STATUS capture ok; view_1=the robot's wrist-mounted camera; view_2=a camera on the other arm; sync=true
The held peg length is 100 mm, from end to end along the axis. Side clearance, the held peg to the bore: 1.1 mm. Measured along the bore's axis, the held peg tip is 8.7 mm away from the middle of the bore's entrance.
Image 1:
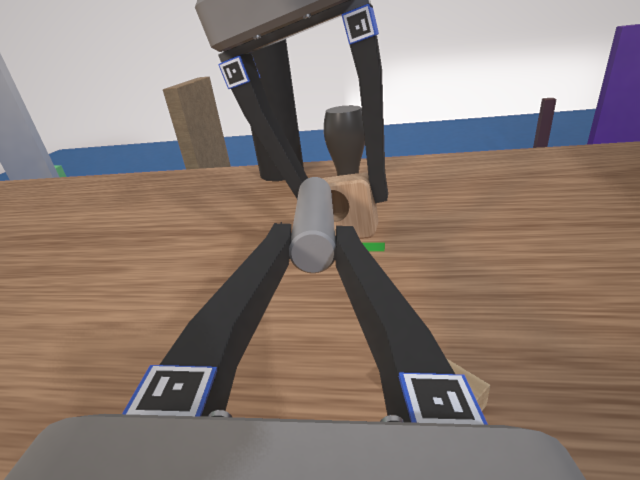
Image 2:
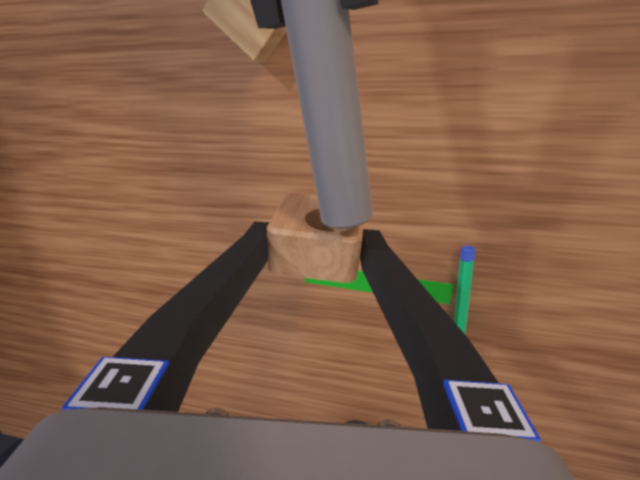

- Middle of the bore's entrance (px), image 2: (330, 219)
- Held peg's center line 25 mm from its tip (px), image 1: (314, 203)
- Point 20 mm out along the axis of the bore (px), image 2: (333, 181)
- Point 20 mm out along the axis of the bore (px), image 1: (326, 214)
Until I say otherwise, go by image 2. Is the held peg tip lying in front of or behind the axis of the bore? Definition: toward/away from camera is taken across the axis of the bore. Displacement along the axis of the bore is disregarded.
In front
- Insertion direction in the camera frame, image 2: [-0.05, 0.86, 0.51]
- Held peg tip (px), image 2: (347, 219)
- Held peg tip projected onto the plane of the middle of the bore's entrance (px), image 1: (317, 189)
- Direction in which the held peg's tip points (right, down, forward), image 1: [0.00, -0.41, 0.91]
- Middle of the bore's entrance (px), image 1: (332, 206)
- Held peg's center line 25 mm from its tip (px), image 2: (339, 165)
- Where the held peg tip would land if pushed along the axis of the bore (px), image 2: (345, 235)
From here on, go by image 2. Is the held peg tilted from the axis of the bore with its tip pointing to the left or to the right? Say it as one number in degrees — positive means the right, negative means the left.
13
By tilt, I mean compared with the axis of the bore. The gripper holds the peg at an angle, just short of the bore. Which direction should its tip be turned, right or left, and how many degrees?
Left, 13 degrees
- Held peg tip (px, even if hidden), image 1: (315, 192)
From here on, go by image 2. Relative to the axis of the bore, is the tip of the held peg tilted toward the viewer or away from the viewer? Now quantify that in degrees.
5 degrees toward
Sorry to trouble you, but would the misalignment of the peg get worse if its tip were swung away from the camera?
No
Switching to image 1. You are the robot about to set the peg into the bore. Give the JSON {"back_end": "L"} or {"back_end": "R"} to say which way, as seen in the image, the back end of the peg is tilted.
{"back_end": "R"}
